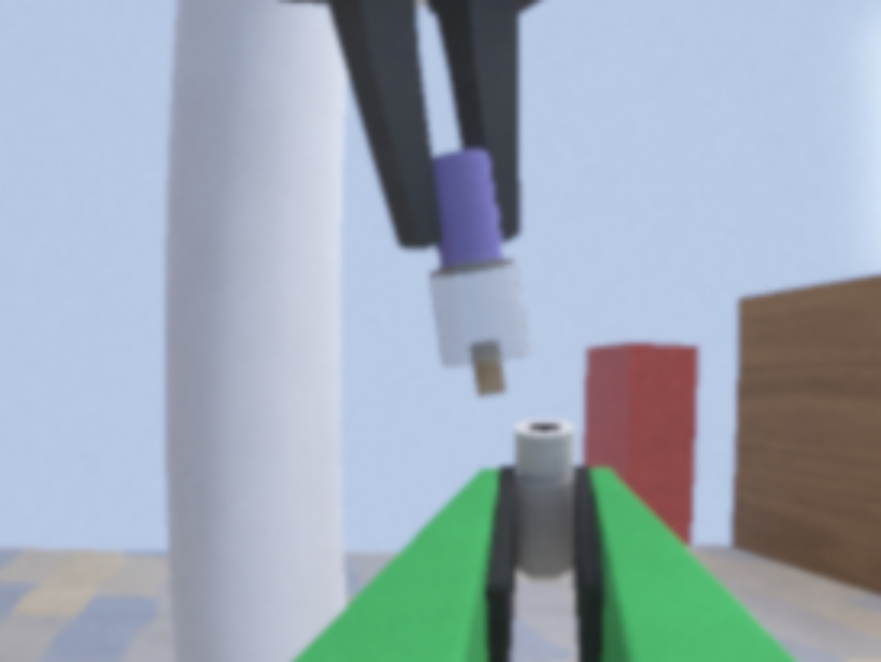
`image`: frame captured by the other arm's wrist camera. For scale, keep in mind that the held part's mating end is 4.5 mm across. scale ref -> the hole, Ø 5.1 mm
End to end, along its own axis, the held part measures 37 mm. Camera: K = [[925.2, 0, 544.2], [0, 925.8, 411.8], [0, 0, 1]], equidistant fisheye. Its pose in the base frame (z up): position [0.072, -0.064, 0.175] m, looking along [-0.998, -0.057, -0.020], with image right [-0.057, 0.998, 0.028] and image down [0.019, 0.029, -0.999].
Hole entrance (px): [544, 427]
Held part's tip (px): [492, 395]
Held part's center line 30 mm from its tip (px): [462, 202]
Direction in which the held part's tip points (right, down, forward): [0.16, 0.99, 0.04]
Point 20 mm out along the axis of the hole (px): [544, 291]
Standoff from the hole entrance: 3.5 mm
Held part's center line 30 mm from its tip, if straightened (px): [490, 195]
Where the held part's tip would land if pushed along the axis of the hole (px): [492, 417]
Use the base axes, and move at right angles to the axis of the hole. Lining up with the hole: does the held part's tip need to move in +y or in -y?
+y
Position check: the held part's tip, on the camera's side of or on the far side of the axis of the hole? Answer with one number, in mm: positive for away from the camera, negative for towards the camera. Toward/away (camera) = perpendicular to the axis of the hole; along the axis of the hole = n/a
5.7
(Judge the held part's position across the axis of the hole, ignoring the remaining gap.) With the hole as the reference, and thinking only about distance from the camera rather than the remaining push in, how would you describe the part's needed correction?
Closer to the camera
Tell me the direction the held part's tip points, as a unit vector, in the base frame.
[-0.03, 0.18, -0.98]
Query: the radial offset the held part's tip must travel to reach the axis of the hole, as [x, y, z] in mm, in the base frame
[4.8, 8.3, -1.1]
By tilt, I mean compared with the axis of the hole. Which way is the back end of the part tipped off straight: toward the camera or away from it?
The back end is tipped away from the camera.
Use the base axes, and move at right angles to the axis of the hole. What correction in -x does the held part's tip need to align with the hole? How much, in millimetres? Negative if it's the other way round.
-4.8
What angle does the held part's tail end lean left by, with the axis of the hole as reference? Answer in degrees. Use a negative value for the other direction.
9
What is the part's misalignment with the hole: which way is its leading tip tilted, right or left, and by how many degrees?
Right, 9 degrees
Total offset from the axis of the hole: 9.6 mm
